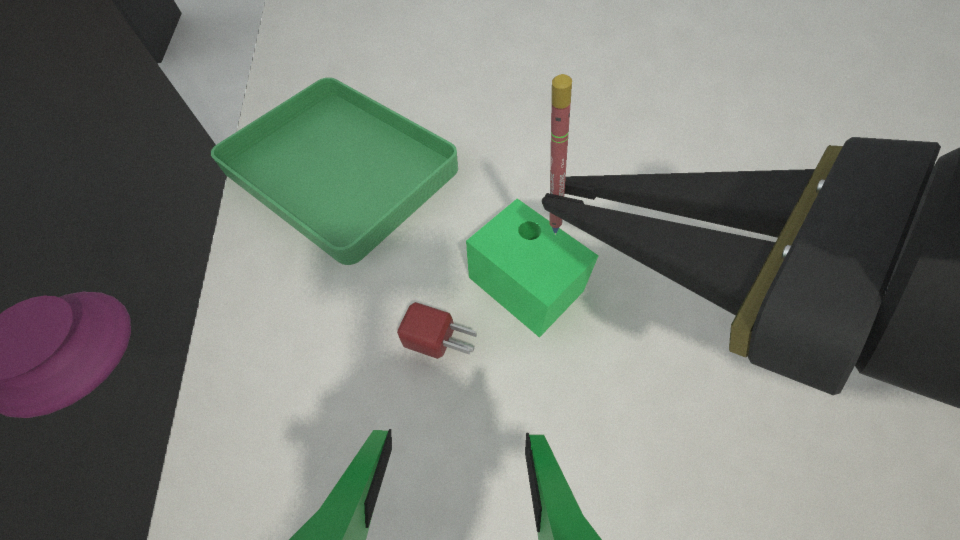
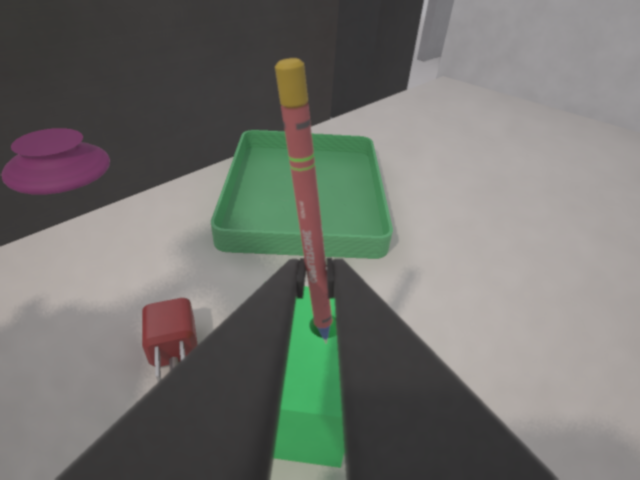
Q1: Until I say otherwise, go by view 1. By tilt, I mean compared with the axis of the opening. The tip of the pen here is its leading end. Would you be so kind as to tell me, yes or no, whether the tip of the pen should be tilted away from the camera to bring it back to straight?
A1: No

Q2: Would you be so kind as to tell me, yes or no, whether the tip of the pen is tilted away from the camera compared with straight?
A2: Yes

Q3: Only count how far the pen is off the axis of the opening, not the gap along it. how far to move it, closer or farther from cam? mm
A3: farther, 8 mm

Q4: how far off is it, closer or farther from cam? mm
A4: closer, 8 mm

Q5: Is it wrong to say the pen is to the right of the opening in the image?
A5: No

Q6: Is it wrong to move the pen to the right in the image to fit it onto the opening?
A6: Yes

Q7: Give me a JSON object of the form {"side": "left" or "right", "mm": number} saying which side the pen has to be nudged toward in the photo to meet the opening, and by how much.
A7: {"side": "left", "mm": 17}

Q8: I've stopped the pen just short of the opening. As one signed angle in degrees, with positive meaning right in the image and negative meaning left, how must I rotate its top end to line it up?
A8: 6°

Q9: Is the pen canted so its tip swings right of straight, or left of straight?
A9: Right

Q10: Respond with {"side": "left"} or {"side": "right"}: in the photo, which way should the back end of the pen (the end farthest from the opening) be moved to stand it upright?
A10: {"side": "right"}
